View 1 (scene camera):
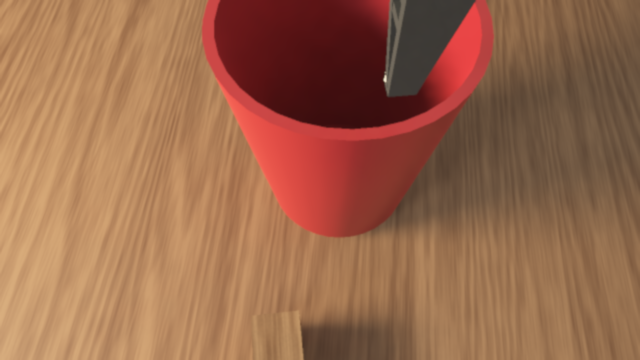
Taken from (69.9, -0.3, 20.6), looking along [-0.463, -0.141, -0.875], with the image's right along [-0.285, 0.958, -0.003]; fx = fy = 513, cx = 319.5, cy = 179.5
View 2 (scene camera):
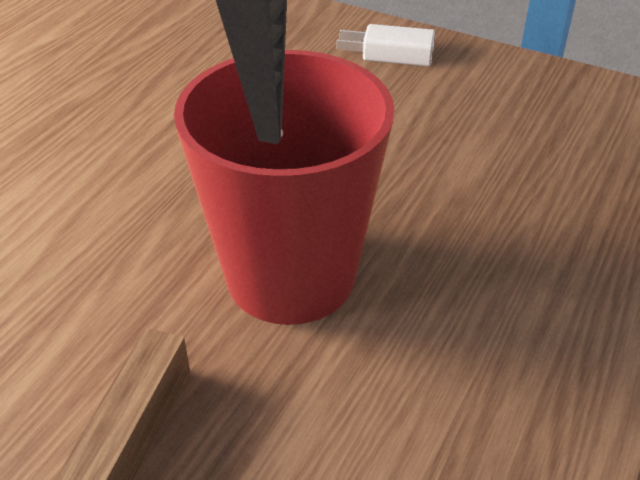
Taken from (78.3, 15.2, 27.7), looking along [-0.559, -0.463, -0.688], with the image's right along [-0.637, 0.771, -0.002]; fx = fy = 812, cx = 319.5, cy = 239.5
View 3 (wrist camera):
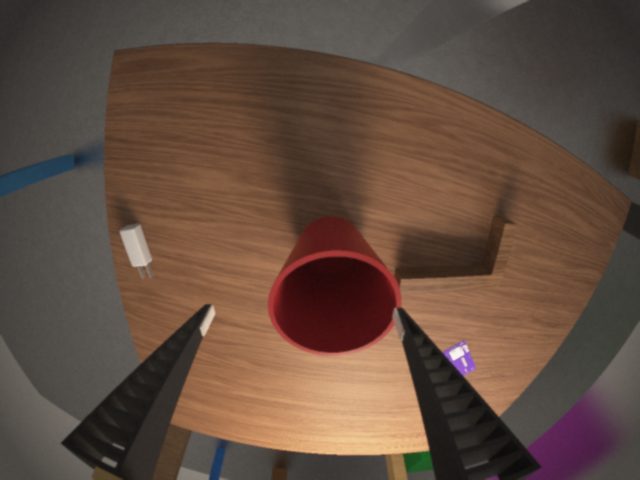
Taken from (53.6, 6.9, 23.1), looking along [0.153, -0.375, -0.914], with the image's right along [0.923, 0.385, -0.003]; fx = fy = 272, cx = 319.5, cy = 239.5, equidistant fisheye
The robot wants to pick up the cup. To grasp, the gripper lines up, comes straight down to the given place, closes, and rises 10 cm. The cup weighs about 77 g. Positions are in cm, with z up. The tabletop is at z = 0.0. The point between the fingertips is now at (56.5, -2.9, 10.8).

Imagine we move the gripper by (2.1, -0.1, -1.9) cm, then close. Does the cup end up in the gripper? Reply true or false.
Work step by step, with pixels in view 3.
Open fingertips: (251, 303) and (411, 303)
Their height above the table: 8.9 cm
Way in: clear.
The fingers overlap it by 0.7 cm from their tips.
Width at the pads: 8.4 cm
Once gripped, the pads press on it about 5° from head-on.
Weight: about 77 g
Center of mass: (332, 271), 0.9 cm horizontally from the middle of where it's gripped
The pads can hold that.
Answer: true
